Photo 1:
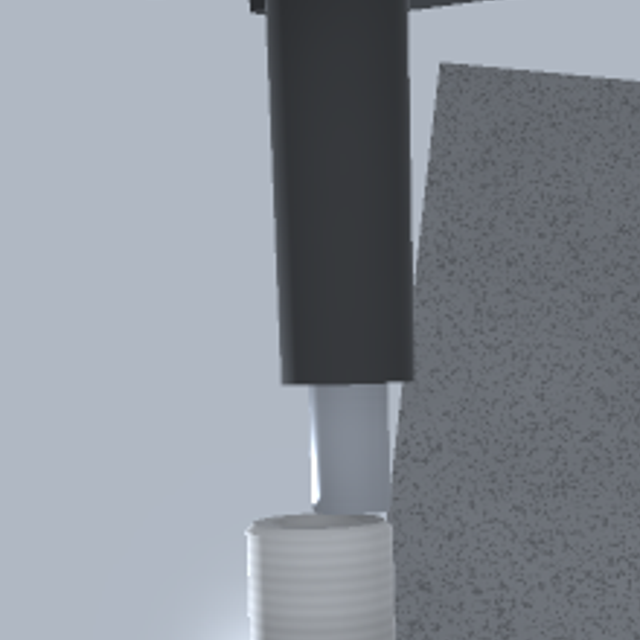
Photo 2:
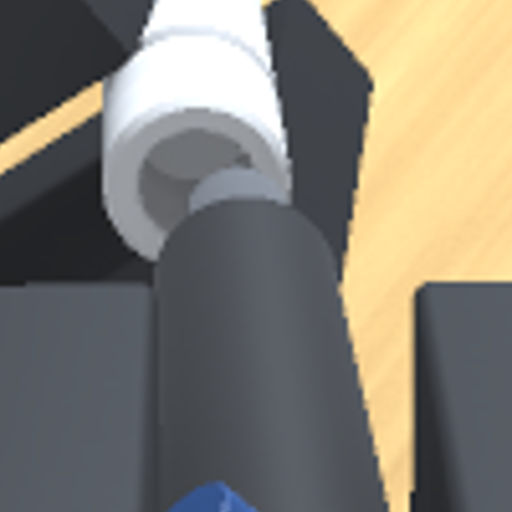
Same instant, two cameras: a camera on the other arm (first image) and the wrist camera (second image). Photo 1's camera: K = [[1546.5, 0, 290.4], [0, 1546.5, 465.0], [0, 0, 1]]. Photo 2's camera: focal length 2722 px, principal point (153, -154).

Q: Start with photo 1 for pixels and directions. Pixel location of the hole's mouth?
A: (319, 520)
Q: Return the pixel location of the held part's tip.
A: (351, 510)
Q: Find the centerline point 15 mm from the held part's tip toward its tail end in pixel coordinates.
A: (343, 226)
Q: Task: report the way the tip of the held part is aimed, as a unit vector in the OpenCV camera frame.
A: [0.03, 1.00, 0.08]
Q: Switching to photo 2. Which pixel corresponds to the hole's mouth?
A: (197, 187)
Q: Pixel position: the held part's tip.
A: (236, 213)
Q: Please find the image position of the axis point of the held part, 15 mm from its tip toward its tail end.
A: (256, 377)
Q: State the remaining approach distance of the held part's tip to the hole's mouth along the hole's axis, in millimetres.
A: 0.4 mm
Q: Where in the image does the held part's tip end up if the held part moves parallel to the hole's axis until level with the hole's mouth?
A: (236, 209)
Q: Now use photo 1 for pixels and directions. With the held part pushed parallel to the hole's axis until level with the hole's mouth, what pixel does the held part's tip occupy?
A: (351, 518)
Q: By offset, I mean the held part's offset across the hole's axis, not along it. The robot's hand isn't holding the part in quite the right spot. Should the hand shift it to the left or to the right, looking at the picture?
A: It should shift it to the left.
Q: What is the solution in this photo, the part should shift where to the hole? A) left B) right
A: A
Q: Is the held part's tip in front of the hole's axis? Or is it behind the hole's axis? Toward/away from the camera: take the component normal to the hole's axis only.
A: behind
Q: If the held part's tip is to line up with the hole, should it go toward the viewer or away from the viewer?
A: toward
